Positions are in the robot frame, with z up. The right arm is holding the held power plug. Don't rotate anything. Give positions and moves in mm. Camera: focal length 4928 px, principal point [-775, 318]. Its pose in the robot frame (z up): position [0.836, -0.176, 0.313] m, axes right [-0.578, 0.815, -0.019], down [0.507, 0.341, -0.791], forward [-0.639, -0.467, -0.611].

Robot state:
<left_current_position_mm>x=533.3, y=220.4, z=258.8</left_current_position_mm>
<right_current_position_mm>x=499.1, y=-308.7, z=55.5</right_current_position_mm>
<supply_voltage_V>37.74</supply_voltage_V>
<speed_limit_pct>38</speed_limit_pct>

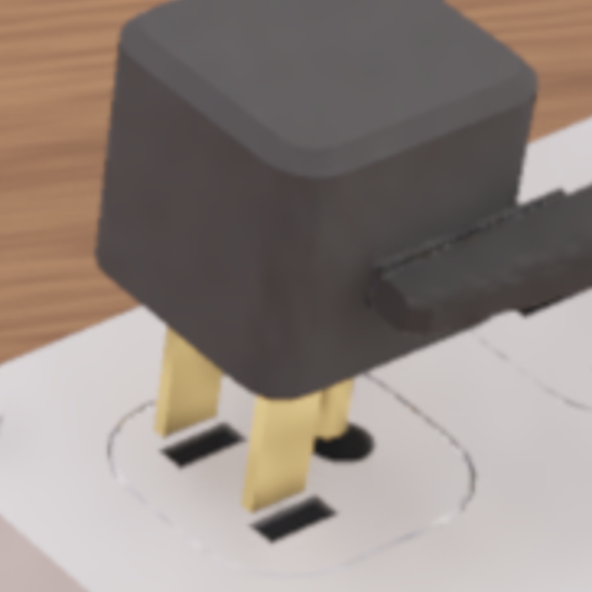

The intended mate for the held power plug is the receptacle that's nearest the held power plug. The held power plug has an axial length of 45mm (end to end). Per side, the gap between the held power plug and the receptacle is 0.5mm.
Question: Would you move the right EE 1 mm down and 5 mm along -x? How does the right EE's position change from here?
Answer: x=-5.0, y=0.0, z=-1.0
